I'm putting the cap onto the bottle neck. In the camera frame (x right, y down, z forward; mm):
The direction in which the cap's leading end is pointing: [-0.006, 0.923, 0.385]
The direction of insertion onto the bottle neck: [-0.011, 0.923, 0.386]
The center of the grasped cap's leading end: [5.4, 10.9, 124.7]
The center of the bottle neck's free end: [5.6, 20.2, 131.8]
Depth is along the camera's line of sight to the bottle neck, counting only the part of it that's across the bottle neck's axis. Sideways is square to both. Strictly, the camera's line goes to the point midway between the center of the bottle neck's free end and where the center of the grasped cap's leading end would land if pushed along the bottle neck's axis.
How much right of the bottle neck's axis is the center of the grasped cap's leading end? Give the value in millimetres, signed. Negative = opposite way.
0

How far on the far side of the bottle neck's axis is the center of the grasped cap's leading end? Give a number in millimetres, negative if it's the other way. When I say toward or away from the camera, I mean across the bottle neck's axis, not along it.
-3

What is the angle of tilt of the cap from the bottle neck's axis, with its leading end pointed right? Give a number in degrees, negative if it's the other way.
0.3
